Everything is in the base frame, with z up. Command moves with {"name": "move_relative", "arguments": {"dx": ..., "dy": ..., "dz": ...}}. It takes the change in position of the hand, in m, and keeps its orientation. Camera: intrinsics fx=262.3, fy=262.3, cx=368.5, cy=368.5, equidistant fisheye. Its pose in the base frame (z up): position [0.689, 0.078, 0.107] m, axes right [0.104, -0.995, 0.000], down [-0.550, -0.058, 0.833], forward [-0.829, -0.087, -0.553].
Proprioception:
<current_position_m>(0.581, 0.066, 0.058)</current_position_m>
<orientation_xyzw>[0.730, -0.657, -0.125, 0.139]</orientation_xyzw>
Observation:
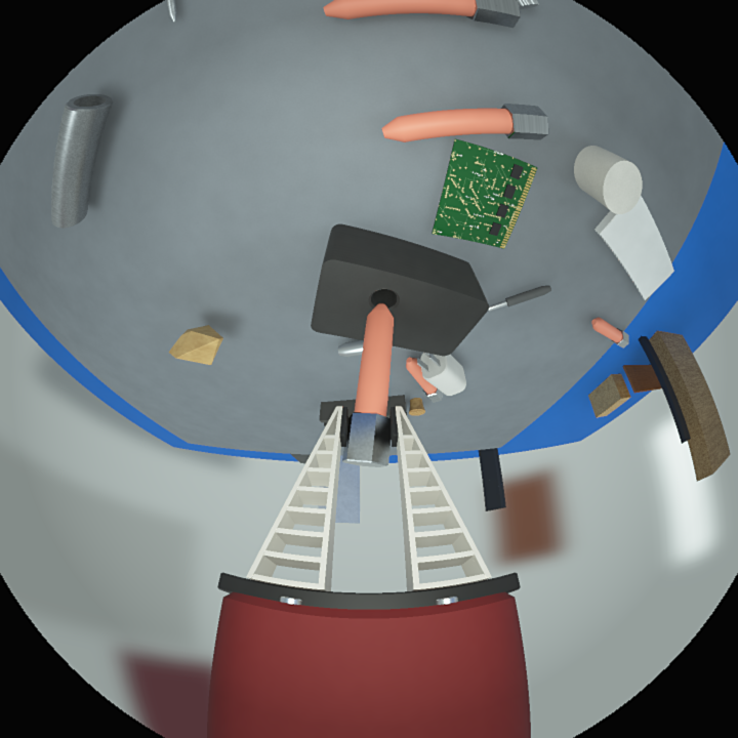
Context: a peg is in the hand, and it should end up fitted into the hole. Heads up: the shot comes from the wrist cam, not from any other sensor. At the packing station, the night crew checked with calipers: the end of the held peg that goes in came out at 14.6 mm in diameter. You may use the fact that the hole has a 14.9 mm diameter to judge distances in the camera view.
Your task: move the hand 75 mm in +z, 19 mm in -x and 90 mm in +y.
{"name": "move_relative", "arguments": {"dx": -0.019, "dy": 0.090, "dz": 0.075}}
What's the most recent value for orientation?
[0.730, -0.657, -0.125, 0.139]
